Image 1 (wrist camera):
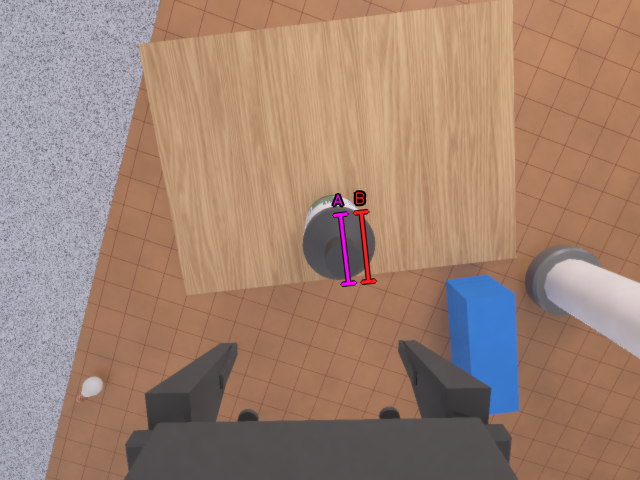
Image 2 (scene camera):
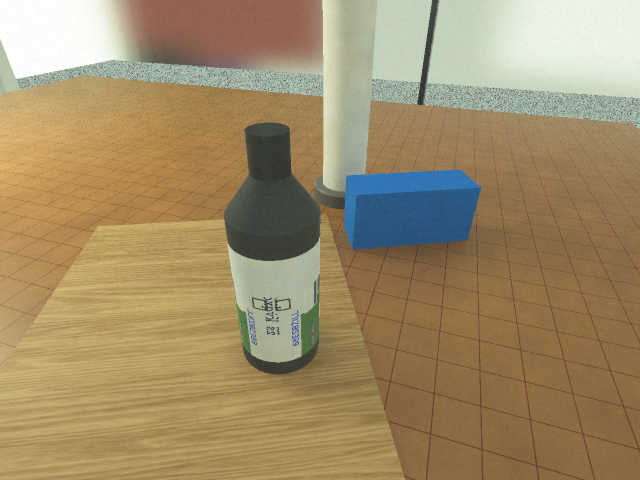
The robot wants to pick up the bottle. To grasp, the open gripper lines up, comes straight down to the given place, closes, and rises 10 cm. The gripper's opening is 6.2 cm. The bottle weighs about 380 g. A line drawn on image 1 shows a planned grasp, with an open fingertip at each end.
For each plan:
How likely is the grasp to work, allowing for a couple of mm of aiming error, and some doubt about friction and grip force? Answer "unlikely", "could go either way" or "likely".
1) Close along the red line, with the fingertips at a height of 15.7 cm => unlikely
